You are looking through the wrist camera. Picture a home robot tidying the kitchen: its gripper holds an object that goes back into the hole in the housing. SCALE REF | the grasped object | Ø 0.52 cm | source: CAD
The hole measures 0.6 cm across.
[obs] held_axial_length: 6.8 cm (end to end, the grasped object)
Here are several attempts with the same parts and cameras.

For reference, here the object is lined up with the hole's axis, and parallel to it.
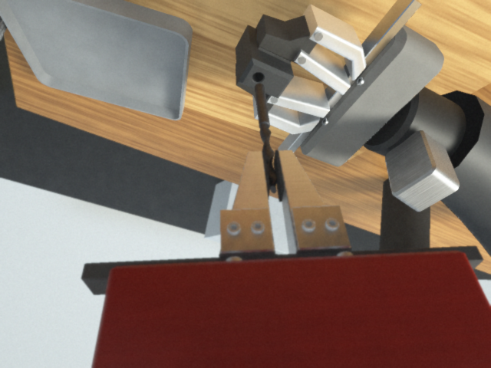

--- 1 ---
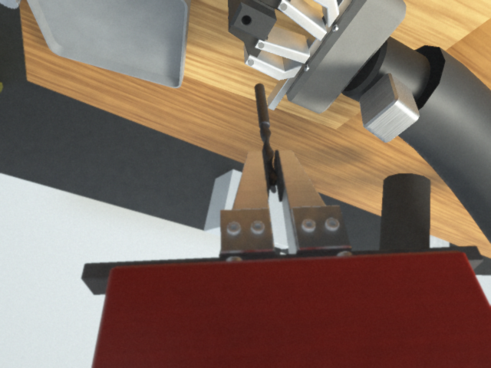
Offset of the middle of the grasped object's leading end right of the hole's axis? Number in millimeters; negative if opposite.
2.5
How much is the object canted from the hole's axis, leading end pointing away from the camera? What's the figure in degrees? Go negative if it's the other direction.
0.0
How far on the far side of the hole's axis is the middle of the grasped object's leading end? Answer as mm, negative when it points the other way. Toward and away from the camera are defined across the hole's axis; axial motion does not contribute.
3.0
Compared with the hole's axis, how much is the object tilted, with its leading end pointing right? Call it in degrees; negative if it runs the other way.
0.0
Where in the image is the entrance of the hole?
[246, 20]
